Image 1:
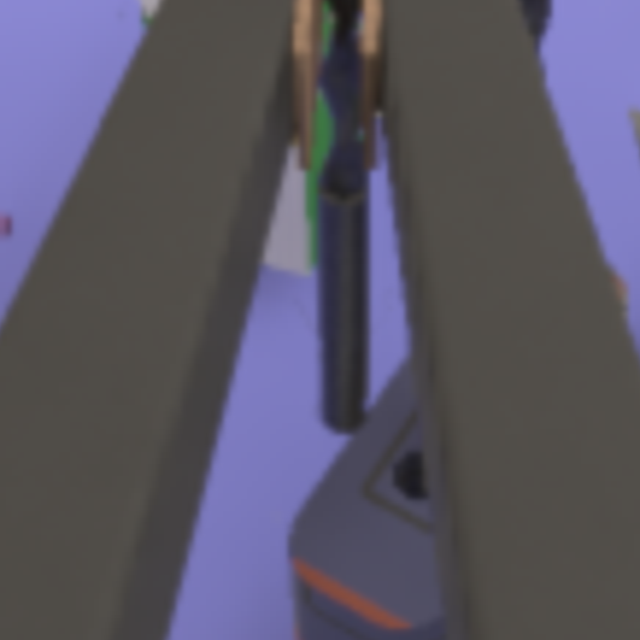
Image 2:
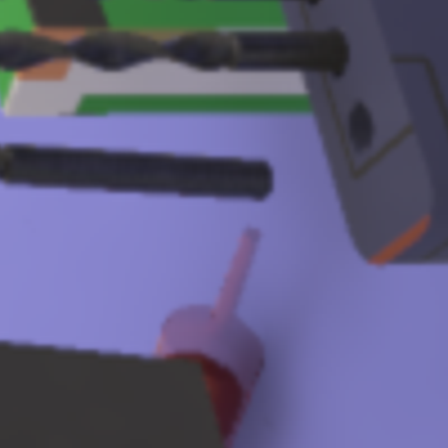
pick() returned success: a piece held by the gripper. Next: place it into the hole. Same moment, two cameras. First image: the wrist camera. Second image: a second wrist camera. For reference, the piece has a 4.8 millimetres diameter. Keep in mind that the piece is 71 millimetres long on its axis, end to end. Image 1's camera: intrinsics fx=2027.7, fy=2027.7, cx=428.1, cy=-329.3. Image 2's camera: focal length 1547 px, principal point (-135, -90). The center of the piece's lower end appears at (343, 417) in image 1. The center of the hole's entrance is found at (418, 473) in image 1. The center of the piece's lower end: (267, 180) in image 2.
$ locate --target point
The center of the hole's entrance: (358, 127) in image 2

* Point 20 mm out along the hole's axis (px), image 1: (417, 355)
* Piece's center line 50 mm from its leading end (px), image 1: (343, 27)
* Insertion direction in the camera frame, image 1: [0.00, 0.80, 0.60]
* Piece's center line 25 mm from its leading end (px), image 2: (59, 167)
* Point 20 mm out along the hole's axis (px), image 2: (199, 128)
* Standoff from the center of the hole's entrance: 10 mm
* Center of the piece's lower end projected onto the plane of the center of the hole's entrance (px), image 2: (341, 179)
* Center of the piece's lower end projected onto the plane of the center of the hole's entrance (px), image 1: (346, 472)

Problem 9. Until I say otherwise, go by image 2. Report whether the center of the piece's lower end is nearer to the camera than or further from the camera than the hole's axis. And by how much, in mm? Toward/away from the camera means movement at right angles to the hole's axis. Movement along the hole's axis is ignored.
Further, 4 mm

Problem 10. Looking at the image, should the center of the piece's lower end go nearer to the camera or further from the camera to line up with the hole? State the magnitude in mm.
Nearer, 4 mm

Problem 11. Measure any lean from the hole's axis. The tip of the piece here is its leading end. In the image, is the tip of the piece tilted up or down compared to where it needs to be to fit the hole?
down

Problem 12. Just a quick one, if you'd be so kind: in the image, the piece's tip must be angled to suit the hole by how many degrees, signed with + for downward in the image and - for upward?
-4.2°

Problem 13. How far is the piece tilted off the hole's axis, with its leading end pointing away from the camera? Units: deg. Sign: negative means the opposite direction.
-4.0

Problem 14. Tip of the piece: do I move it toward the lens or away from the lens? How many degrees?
Away from the lens, 4.0°
